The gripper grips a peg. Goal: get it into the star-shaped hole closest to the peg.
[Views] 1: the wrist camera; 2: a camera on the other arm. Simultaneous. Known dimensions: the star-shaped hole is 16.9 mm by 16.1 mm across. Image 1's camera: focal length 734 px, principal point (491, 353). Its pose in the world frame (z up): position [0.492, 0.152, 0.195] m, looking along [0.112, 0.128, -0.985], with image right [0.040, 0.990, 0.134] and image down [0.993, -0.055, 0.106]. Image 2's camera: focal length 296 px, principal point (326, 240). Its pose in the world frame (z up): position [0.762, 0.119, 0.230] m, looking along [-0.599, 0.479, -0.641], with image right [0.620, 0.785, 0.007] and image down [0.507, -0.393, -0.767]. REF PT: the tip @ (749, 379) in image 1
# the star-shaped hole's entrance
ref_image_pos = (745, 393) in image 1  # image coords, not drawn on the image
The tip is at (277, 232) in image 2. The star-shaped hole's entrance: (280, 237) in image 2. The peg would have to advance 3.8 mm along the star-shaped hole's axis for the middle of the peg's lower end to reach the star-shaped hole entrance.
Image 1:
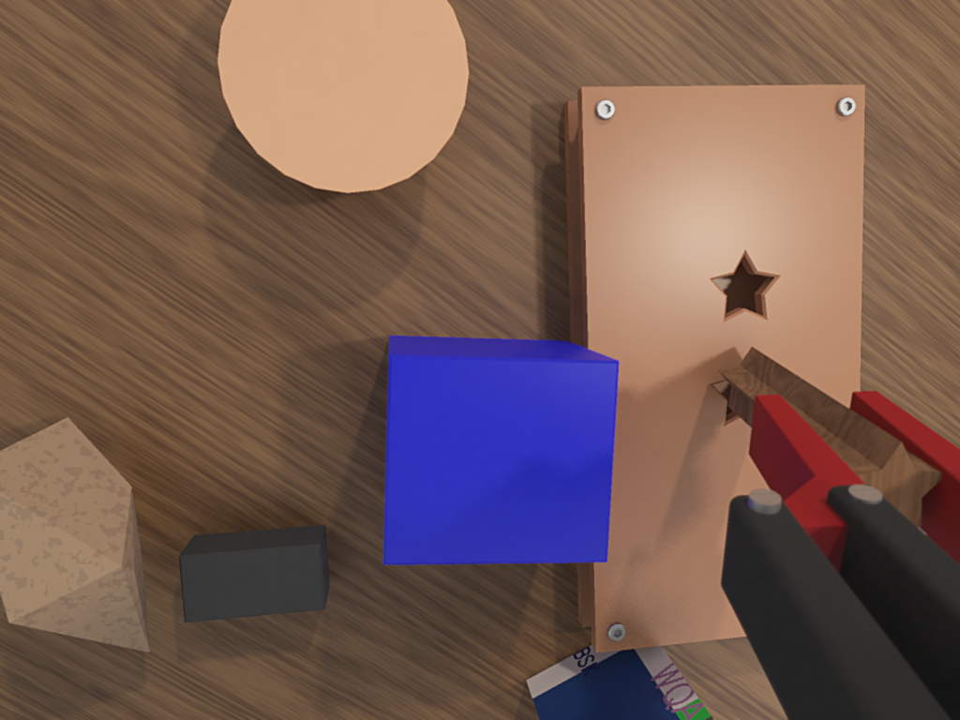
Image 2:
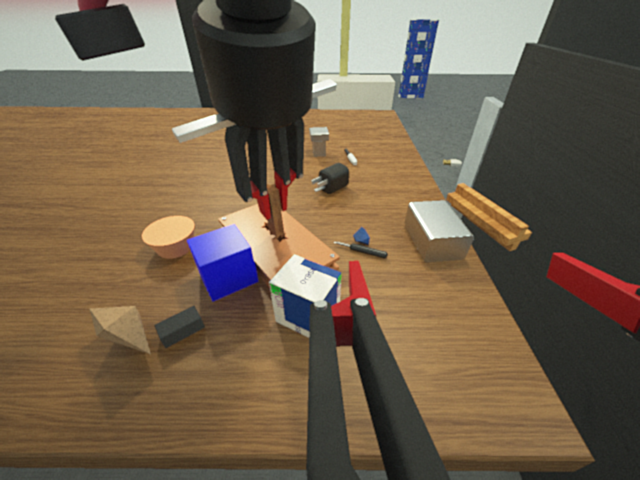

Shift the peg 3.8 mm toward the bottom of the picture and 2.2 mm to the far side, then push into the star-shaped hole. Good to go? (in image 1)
Not yet. Swing the peg's tail end 9.7° toward the top of the picture and 2.9° to the far side, pivoting on its tip. Then make that move, and slide it straight in.
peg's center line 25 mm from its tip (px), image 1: (792, 412)
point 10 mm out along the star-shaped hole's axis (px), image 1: (764, 400)
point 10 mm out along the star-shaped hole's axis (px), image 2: (279, 230)
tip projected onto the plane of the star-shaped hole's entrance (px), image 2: (277, 235)
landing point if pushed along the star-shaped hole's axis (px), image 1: (742, 377)

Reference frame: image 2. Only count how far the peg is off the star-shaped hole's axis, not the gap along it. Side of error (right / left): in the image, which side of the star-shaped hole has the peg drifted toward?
Left

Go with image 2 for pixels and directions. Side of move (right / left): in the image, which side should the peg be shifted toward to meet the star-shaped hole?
Right
